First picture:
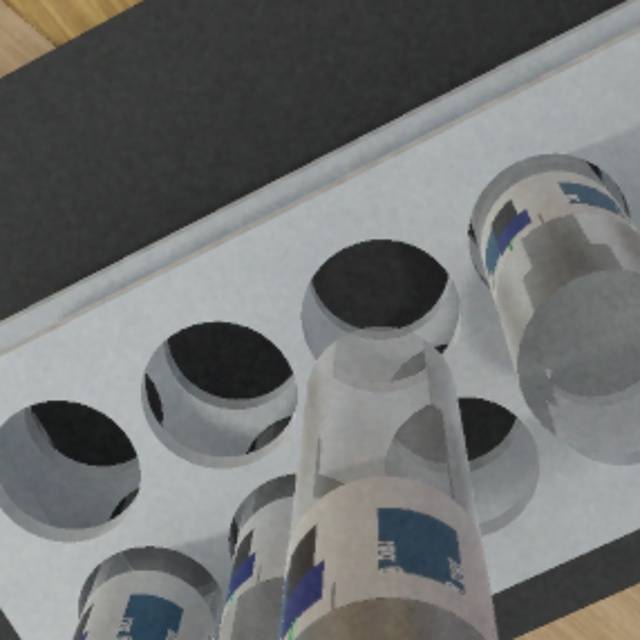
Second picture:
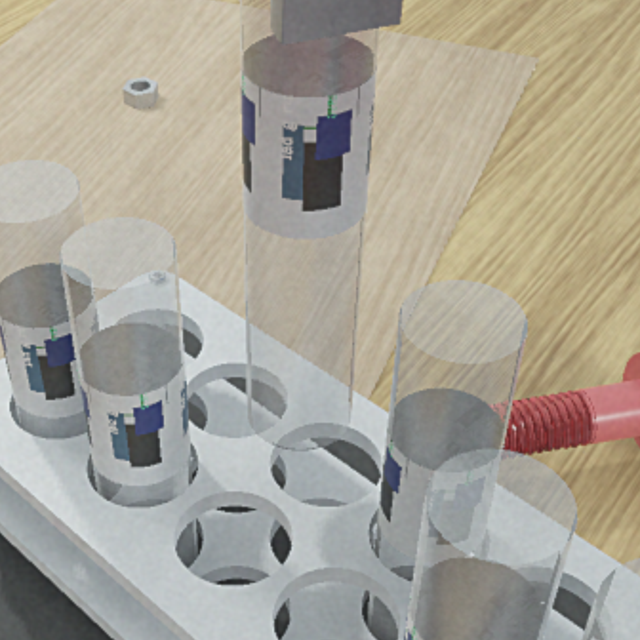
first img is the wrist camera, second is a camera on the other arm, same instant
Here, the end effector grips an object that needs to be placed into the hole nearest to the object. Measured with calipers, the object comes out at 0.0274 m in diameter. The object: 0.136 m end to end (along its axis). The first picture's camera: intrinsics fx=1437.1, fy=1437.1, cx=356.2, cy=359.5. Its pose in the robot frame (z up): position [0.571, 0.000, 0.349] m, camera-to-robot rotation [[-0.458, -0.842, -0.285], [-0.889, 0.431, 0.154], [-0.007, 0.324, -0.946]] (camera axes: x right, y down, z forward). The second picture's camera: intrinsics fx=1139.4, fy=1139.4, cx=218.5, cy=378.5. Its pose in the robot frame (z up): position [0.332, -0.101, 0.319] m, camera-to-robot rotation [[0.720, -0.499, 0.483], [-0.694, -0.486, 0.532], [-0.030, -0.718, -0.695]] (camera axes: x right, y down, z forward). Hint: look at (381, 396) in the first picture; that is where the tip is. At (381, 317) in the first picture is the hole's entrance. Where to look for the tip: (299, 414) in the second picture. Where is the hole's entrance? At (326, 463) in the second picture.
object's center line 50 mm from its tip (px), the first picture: (384, 512)
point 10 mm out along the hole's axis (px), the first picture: (381, 332)
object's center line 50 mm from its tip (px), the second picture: (303, 265)
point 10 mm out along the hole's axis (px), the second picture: (327, 439)
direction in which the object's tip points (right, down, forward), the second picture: [0.03, 0.72, 0.70]
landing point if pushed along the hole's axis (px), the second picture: (297, 469)
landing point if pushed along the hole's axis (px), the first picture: (380, 357)

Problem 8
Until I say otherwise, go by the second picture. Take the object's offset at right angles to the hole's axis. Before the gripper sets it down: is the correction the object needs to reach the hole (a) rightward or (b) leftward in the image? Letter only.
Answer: a

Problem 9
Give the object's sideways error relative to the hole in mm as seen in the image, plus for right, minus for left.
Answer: -7.8 mm

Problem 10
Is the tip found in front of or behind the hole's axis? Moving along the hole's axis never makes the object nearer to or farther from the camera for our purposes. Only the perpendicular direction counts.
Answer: in front

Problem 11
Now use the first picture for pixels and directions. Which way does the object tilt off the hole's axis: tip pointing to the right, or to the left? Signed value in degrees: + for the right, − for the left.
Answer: 0.0
